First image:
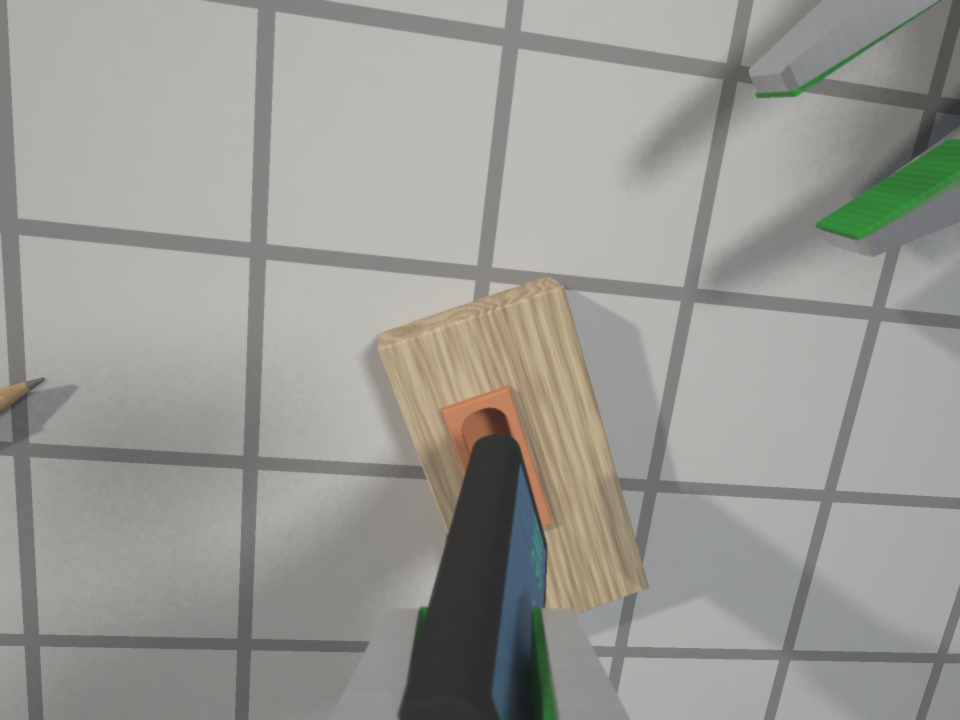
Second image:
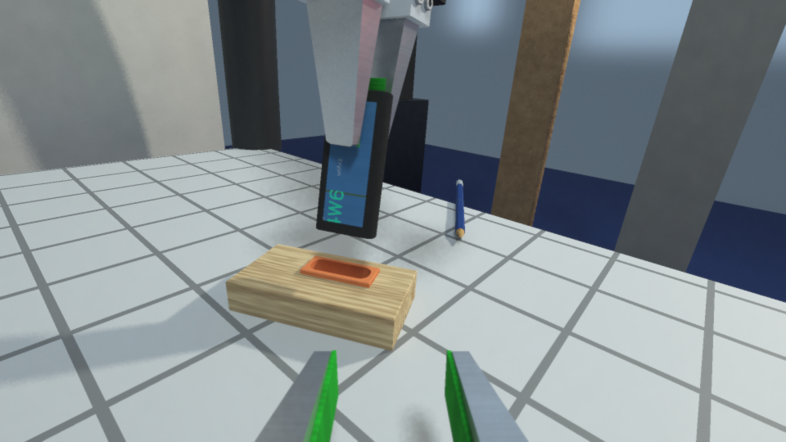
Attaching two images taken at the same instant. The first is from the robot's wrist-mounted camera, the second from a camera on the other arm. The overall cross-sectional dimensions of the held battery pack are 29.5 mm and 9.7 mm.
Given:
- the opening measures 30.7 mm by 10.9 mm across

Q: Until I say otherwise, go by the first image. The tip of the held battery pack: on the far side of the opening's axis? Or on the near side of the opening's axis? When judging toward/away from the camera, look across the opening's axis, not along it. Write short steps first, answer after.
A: The first image: tip at (510, 499), opening at (499, 469)
The second image: tip at (345, 232), opening at (340, 268)
Let g be the gap along the axis, d the offset away from the first image's camera, and s the offset to the right in the first image
s ≈ 0.1 mm
In the first image it looks 6.2 mm out along the axis: 0.43 g + 0.9 d = 6.2
In the second image it looks 16.5 mm out along the axis: 0.87 g + 0.19 d - 0.46 s = 16.5
Solving: g = 19.6 mm, d = -2.5 mm
Answer: near side
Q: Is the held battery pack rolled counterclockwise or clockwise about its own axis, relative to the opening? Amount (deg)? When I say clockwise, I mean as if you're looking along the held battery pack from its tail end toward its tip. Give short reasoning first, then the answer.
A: Across its tip, its midline runs from (489, 503) to (531, 495)
Matched to the opening, that would run from (489, 504) to (531, 494)
So it's rolled about 2° clockwise
Answer: 2° clockwise
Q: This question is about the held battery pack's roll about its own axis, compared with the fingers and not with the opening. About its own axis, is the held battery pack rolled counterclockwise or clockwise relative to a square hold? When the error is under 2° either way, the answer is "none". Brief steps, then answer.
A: Across its tip, its midline runs from (489, 503) to (531, 495)
Square in the fingers, that would run from (488, 498) to (532, 500)
So it's rolled about 15° counterclockwise
Answer: counterclockwise
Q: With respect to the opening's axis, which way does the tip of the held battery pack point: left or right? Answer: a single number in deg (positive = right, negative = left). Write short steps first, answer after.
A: Tip at (510, 499)
50 mm back along its center line: (482, 700)
If it were straight, that would be at (574, 678)
The difference has a component of 94.7 px left
At about 7.81 px/mm, that's 94.7 / 7.81 = 12.1 mm
Its tail end leans asin(12.1 / 50) = 14° that way, so its tip points right
Answer: 14
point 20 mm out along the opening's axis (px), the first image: (514, 511)
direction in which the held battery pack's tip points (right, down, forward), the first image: [0.11, -0.32, 0.94]
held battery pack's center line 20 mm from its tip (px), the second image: (350, 190)
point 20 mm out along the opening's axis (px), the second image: (340, 231)
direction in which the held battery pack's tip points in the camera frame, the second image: [-0.12, 0.98, 0.14]
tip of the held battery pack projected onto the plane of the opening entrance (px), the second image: (345, 269)
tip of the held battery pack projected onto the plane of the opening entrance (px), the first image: (496, 459)
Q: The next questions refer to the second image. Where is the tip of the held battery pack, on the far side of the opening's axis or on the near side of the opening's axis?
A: near side
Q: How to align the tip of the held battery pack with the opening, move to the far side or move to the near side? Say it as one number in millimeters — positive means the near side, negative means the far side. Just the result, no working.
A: -1.1
